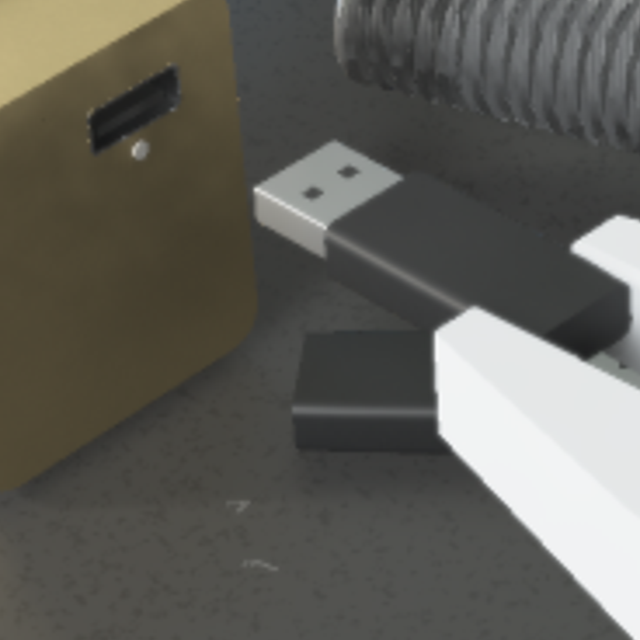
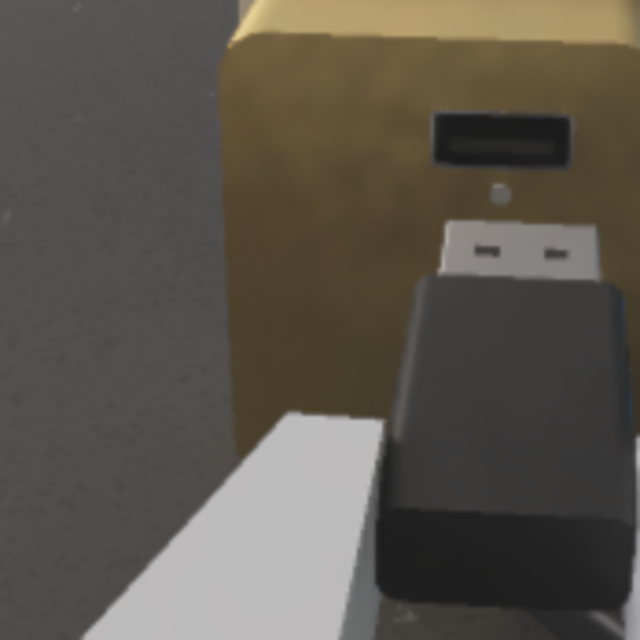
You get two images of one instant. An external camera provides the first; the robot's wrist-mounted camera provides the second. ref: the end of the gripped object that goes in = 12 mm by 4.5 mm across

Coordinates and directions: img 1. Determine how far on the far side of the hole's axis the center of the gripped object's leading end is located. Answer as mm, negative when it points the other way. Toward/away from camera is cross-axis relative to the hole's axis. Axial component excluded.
2

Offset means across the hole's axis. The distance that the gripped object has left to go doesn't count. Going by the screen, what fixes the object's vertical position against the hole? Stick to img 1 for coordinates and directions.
Bring it lower

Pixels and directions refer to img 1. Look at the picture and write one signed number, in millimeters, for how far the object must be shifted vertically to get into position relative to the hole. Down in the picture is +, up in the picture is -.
+2 mm
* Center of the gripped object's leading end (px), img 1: (294, 179)
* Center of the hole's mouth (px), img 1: (134, 109)
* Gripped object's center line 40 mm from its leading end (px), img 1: (565, 328)
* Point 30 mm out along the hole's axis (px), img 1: (325, 214)
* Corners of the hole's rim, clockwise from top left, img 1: (89, 115), (175, 64), (179, 103), (94, 154)
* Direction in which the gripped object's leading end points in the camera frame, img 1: [-0.72, -0.36, 0.60]
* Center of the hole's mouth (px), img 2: (502, 140)
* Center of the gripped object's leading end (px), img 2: (521, 247)
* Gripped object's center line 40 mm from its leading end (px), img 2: (506, 537)
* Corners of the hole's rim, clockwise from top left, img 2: (434, 112), (571, 117), (569, 168), (434, 163)
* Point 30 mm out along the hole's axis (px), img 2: (489, 285)
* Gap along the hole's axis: 23 mm
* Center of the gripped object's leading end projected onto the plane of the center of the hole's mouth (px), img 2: (527, 142)
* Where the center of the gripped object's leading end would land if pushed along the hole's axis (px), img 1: (150, 100)
